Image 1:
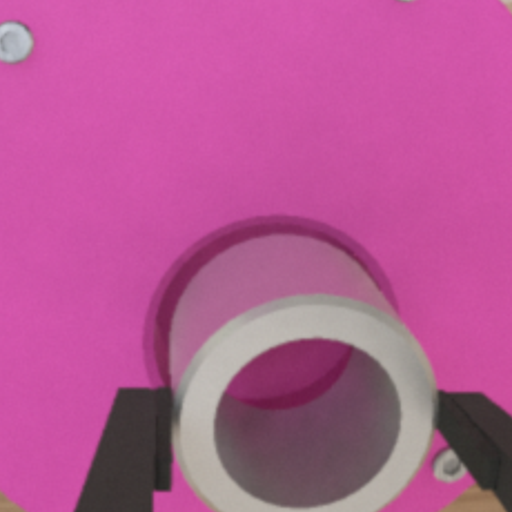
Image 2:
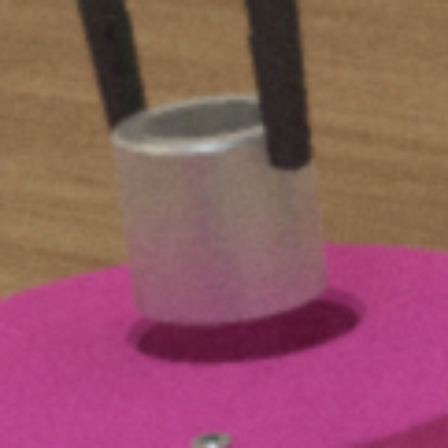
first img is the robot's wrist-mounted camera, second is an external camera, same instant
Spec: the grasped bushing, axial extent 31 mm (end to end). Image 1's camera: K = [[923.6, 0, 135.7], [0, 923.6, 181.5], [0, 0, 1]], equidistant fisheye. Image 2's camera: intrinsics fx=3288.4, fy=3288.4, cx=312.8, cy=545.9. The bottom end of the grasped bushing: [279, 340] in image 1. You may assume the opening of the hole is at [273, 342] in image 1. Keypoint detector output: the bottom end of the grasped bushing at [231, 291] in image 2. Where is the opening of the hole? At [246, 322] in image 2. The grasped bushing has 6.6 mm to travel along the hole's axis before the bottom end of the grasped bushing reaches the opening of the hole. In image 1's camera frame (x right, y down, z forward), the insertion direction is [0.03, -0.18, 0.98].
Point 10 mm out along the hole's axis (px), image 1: [280, 365]
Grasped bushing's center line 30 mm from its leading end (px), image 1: [307, 422]
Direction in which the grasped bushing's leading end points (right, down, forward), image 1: [0.03, -0.18, 0.98]
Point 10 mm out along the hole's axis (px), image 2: [240, 268]
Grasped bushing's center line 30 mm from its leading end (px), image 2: [209, 126]
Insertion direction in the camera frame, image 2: [0.11, 0.92, 0.37]
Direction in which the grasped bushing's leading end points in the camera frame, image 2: [0.11, 0.92, 0.37]
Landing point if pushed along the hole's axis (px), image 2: [235, 327]
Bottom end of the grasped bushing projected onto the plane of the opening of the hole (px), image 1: [274, 327]

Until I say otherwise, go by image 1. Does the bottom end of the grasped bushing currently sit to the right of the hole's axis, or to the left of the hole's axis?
Right

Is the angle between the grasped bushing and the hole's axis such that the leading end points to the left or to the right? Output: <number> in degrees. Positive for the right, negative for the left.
0.0

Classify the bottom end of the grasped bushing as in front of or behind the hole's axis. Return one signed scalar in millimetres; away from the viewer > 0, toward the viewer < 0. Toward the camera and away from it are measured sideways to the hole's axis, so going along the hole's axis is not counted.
-2.5

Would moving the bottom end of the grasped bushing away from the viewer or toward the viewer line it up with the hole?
Away
